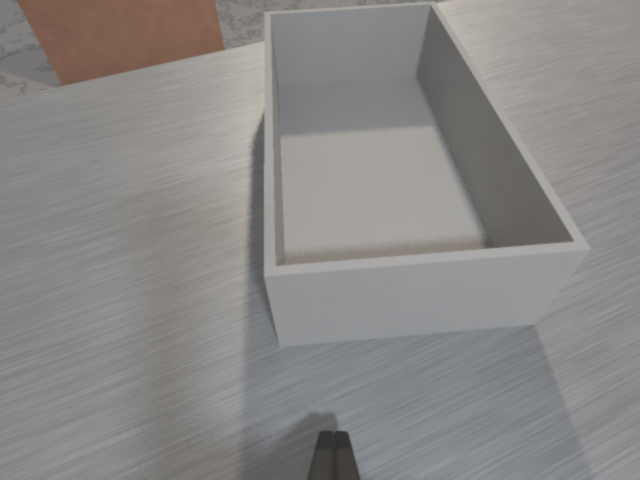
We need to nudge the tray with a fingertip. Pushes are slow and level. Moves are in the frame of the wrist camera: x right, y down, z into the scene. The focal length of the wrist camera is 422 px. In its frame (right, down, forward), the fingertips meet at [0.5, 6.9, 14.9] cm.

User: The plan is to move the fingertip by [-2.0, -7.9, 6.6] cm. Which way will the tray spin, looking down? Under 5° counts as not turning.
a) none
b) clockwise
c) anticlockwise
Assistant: b
